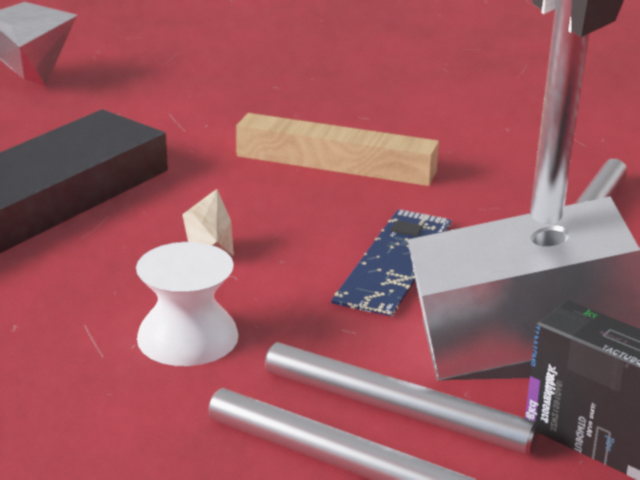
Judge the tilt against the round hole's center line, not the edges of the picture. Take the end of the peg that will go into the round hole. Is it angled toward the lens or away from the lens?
Away from the lens
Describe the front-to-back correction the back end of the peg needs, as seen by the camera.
Leaning away from the camera
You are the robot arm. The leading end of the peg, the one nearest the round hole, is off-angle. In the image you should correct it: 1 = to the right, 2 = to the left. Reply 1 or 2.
1
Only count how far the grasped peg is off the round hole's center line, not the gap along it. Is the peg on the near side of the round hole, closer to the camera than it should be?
No
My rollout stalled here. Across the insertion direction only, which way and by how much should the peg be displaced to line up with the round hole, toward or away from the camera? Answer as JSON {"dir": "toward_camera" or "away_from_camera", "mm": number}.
{"dir": "toward_camera", "mm": 3.4}
